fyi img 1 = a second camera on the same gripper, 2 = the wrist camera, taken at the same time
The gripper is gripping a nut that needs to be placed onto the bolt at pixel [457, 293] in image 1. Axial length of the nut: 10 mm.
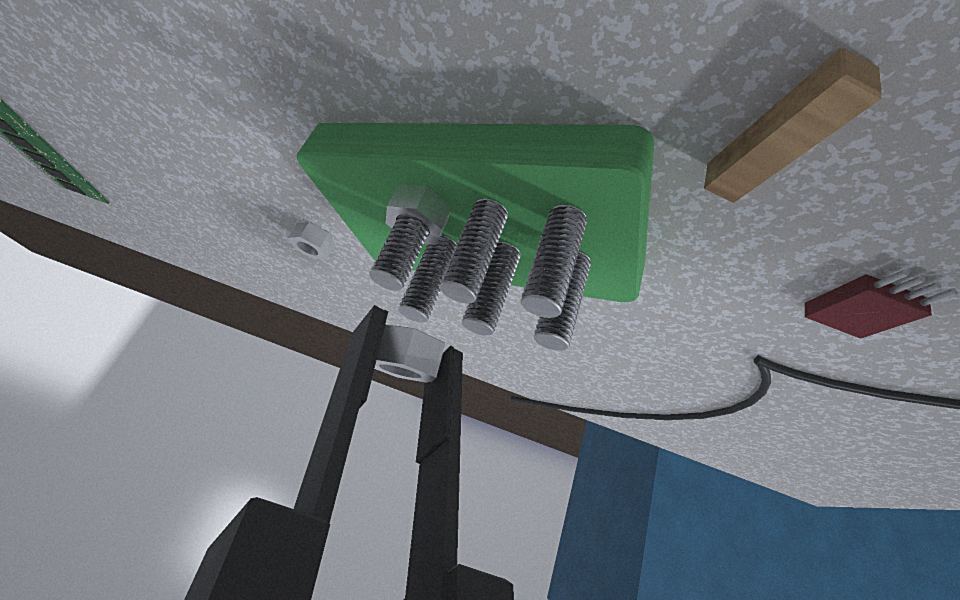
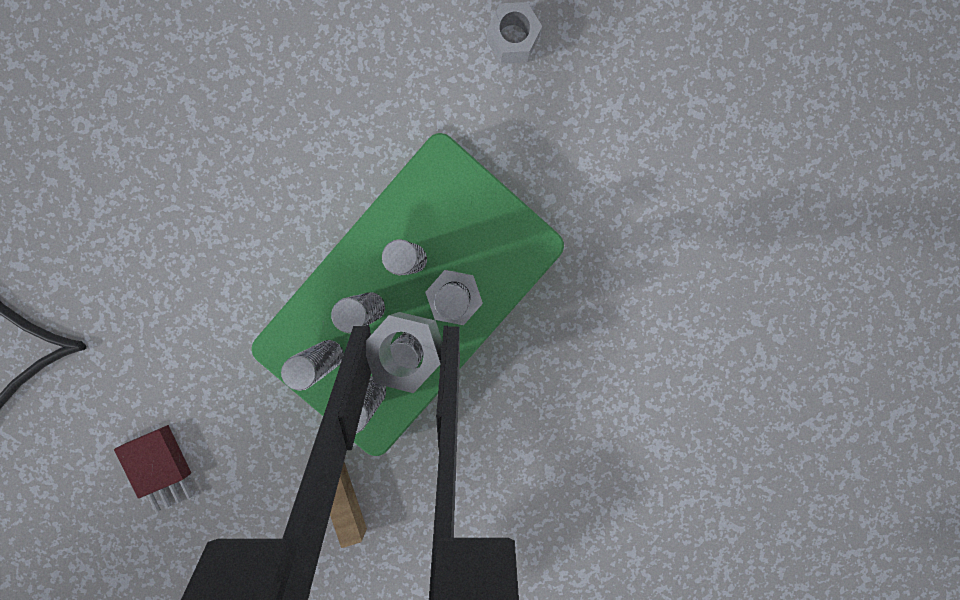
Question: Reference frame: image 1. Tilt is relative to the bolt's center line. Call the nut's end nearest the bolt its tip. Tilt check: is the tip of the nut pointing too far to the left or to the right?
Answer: left
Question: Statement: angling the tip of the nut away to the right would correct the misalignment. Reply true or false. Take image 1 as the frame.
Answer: true
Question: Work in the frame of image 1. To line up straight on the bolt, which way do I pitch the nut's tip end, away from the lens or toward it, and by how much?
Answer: Away from the lens, 3°
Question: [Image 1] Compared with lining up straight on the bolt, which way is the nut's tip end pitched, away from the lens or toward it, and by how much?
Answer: Toward the lens, 3°
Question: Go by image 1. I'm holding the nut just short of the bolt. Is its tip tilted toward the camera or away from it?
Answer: Toward the camera.
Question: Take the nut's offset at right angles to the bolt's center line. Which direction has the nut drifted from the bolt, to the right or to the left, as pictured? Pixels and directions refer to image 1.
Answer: It has drifted to the left.
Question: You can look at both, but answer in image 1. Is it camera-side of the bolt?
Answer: No.
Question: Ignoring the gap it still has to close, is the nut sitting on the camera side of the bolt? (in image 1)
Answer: No
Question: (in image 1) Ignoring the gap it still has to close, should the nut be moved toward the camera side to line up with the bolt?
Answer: Yes
